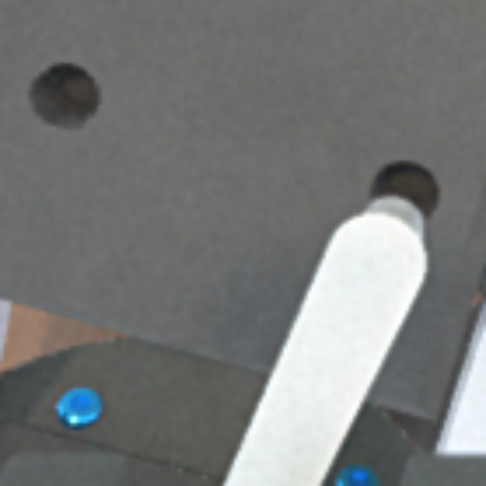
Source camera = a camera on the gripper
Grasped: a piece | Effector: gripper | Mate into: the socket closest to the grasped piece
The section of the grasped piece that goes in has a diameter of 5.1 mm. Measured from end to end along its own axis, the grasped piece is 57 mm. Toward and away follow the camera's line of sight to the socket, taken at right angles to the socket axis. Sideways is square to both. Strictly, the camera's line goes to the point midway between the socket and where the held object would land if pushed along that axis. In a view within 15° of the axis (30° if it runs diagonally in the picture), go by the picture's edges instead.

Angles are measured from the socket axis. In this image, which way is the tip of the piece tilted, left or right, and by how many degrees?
Right, 2.5 degrees
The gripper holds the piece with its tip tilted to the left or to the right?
The tip is tilted to the right.
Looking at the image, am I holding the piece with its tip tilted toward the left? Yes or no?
No
